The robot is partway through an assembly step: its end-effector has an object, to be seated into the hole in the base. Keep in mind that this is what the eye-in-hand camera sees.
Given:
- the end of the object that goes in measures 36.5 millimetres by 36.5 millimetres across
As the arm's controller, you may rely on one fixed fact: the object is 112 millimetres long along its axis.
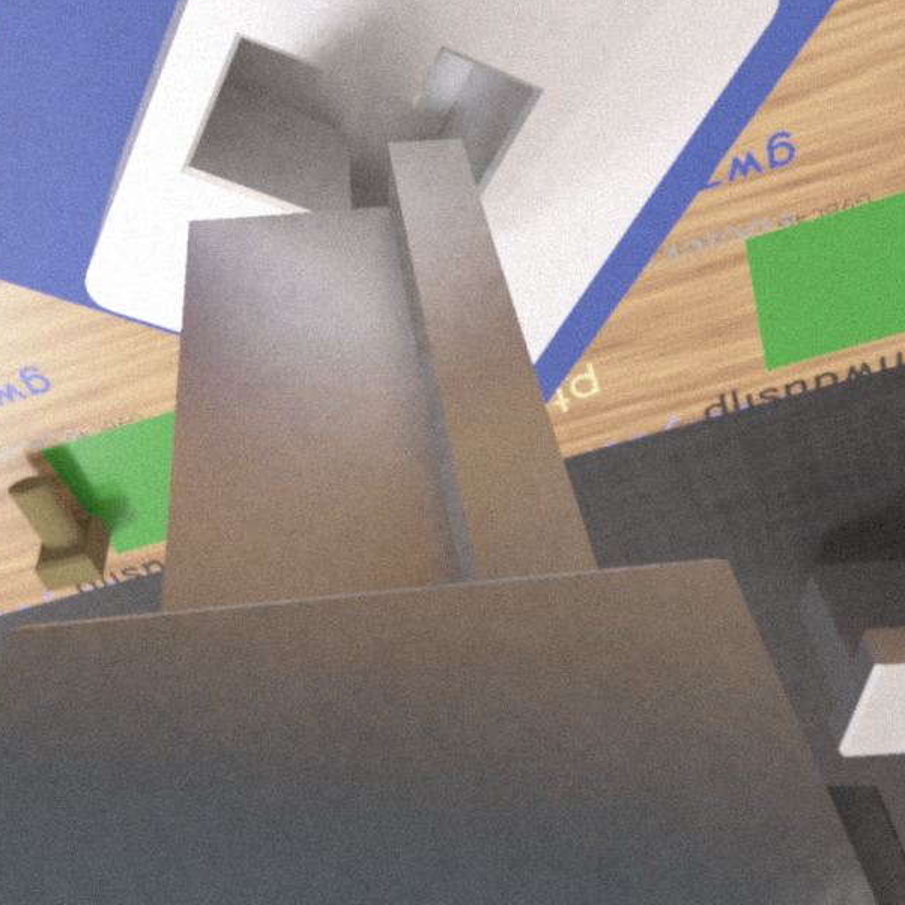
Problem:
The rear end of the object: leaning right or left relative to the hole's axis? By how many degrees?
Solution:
3° right
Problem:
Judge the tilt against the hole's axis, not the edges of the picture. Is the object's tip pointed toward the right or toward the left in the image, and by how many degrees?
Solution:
Toward the left, 3°
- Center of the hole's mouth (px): (346, 158)
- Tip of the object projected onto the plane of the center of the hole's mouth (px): (326, 193)
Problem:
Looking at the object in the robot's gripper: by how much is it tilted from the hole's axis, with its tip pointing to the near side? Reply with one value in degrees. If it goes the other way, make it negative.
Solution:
1
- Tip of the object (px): (327, 258)
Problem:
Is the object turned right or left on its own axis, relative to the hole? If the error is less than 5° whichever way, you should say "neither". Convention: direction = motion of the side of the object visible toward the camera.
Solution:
Left
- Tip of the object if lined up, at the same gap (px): (349, 220)
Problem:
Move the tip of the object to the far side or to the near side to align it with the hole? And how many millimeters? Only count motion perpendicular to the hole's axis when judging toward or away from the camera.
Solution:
6.0 mm to the near side
